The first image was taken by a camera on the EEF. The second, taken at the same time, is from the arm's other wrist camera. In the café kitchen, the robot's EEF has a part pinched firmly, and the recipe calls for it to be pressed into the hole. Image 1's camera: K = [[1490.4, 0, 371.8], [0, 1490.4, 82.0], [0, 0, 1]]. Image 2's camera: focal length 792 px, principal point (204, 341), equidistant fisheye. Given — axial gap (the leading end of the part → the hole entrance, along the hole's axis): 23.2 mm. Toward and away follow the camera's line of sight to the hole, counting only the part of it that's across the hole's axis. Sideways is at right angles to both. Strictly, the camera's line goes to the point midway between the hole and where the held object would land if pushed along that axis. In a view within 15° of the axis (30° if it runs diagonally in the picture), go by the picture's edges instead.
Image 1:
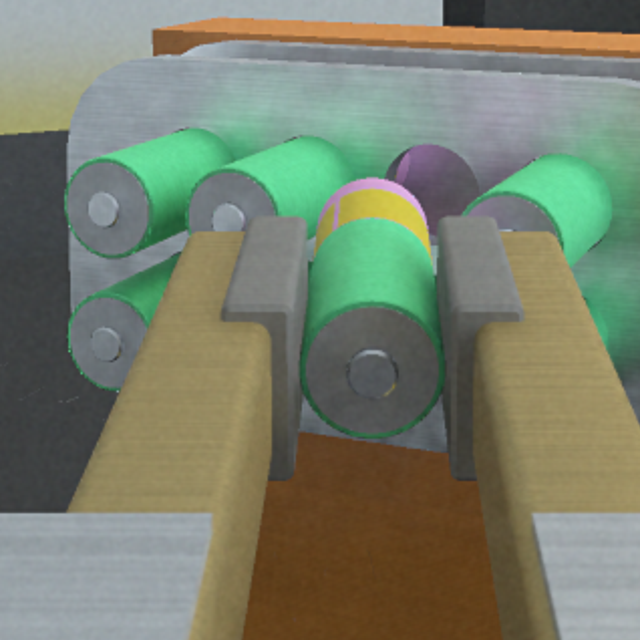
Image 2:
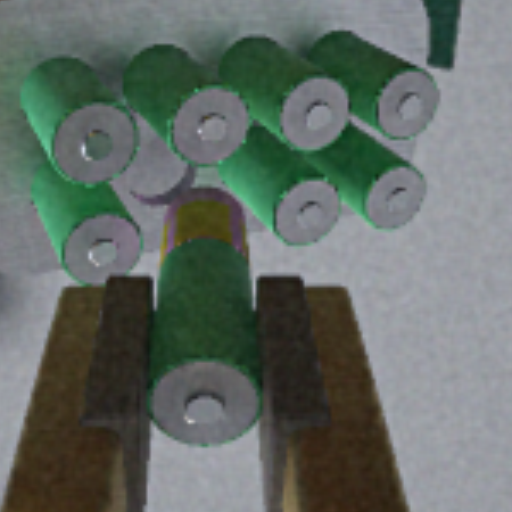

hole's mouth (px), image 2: (162, 172)
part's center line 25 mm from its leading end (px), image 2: (204, 297)
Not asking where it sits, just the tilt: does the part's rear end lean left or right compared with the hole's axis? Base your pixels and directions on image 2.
left
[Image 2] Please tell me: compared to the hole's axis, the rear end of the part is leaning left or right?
left
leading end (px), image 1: (372, 231)
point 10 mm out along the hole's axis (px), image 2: (179, 193)
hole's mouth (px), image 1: (430, 194)
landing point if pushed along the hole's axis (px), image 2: (162, 171)
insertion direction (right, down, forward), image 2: [-0.36, -0.56, 0.75]
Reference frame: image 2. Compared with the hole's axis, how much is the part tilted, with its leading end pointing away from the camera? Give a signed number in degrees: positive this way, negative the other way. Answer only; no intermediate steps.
14
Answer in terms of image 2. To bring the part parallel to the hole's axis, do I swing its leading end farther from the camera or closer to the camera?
closer
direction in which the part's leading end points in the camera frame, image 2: [0.00, -0.57, 0.82]
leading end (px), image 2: (204, 222)
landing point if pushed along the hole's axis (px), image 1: (430, 196)
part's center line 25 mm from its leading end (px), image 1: (372, 290)
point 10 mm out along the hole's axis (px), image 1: (407, 208)
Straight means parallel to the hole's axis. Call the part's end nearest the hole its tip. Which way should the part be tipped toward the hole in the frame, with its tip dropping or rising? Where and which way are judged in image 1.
dropping
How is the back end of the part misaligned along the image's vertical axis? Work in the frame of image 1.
Tilted down
